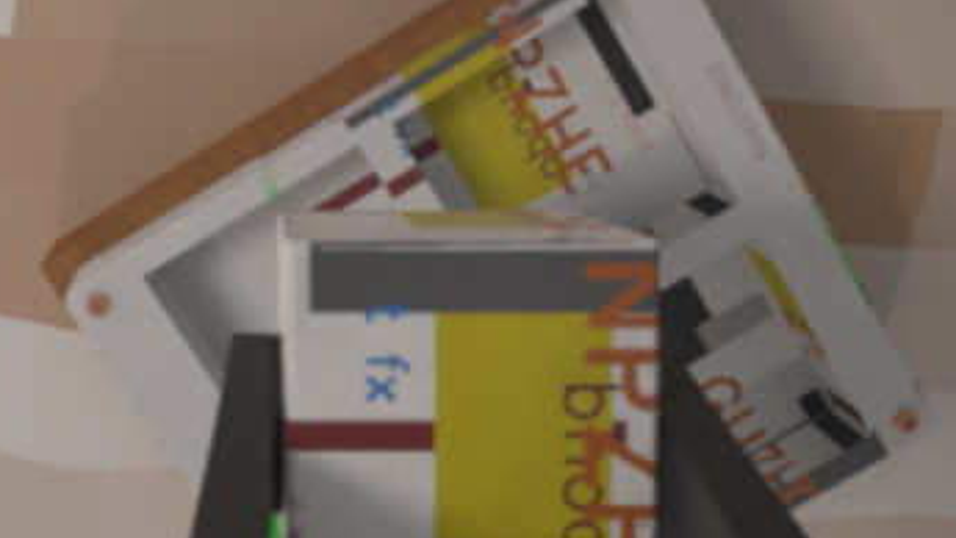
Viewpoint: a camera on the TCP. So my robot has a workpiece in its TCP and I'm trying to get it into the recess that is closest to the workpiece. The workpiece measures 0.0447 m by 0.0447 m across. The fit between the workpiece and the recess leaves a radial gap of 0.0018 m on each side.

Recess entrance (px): (316, 314)
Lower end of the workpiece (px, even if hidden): (423, 354)
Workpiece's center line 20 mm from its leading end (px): (447, 389)
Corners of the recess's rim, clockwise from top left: (142, 276), (358, 143), (487, 351), (275, 476)
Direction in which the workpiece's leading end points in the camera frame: [0.00, -0.03, 1.00]
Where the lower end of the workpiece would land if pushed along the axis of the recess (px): (386, 274)
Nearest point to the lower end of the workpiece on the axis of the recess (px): (335, 404)
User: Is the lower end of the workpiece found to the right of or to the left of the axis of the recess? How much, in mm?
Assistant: 15.2 mm right
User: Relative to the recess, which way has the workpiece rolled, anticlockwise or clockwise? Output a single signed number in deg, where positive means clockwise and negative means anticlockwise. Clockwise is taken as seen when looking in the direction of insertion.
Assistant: 32
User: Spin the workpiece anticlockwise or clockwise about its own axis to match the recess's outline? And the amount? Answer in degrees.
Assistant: 32° anticlockwise
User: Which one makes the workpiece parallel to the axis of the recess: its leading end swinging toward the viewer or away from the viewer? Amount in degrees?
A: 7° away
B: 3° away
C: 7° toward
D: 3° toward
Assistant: C
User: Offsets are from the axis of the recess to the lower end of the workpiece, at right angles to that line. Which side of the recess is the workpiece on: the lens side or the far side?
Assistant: the lens side
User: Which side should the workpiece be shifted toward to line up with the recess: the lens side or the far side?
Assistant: the far side
